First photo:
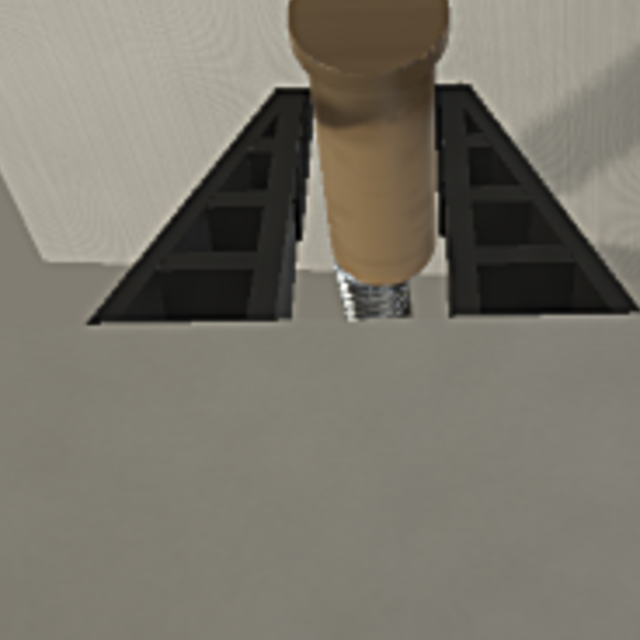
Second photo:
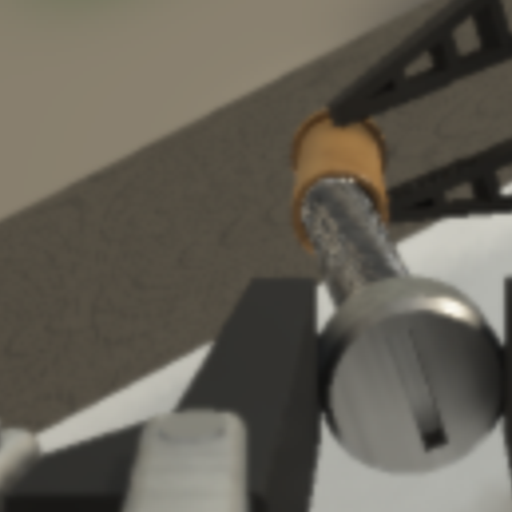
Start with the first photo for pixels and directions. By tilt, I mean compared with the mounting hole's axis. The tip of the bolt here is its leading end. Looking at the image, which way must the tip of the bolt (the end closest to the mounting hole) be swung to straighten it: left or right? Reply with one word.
right
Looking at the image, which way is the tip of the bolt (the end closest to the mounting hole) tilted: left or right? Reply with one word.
left
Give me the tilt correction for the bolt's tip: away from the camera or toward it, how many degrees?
Toward the camera, 6°
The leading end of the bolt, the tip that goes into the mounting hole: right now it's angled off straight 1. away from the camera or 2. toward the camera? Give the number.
1
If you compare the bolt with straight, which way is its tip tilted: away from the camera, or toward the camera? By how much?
Away from the camera, 6 degrees
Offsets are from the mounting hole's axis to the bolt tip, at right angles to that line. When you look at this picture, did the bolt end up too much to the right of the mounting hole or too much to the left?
left
